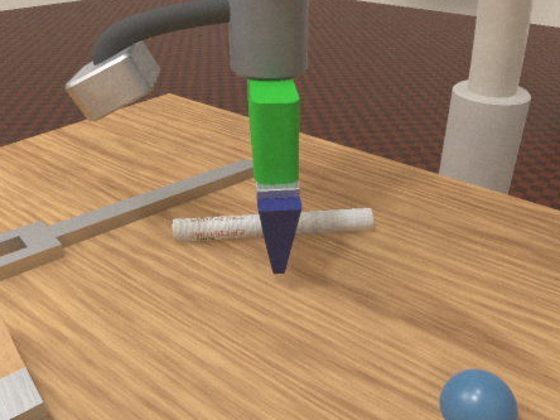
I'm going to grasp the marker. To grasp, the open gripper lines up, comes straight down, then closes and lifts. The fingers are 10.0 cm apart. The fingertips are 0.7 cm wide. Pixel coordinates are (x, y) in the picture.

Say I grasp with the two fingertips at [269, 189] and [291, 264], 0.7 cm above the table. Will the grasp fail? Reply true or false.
false
